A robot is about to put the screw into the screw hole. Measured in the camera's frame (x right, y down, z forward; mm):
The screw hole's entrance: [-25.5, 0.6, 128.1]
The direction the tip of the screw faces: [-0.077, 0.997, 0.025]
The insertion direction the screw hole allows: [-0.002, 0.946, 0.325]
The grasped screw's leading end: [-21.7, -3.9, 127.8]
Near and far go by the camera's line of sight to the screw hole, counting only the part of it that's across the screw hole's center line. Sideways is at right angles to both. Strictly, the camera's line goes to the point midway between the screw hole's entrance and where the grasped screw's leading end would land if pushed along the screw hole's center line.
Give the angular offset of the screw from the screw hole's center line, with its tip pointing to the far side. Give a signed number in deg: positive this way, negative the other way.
-16

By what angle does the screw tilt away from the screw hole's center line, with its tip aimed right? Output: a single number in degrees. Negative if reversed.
-8

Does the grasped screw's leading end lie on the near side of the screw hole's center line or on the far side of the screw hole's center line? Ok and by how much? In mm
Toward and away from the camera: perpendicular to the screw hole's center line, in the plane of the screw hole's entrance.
Far side, 0.5 mm

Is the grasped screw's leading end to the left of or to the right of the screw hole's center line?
Right
